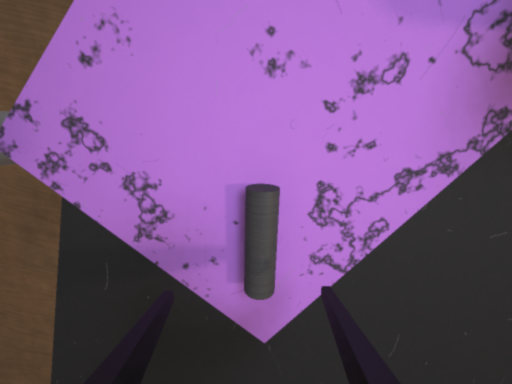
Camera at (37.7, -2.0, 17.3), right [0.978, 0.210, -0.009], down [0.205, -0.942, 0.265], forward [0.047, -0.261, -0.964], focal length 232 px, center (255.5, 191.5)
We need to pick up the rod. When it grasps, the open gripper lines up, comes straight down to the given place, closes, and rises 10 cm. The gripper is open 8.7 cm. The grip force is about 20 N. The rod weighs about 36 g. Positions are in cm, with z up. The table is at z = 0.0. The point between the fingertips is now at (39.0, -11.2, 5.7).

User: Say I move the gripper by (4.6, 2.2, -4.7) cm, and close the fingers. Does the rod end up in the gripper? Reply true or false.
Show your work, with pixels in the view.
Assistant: Open fingertips: (257, 239) and (371, 235)
Their height above the table: 1.0 cm
Way in: a finger hits the rod at (257, 252).
Answer: false
